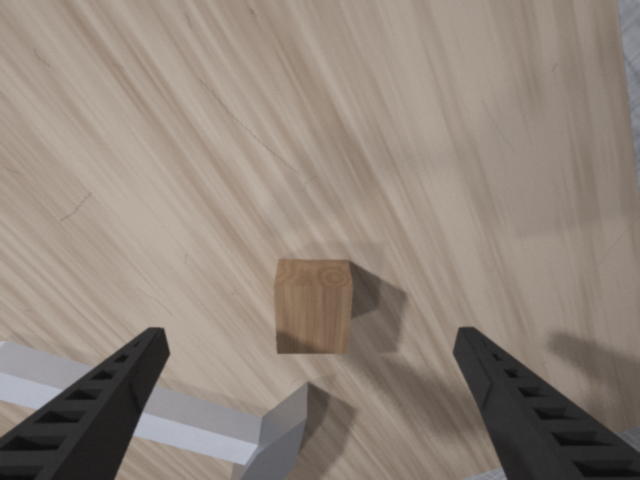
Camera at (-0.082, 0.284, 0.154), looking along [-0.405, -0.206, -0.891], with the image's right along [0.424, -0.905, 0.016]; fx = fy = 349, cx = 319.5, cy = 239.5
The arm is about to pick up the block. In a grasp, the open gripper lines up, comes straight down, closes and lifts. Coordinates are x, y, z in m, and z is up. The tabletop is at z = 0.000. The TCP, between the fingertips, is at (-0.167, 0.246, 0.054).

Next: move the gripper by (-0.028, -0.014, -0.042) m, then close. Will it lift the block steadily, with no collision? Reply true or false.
true

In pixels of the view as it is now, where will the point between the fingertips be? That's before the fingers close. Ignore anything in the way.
(314, 328)
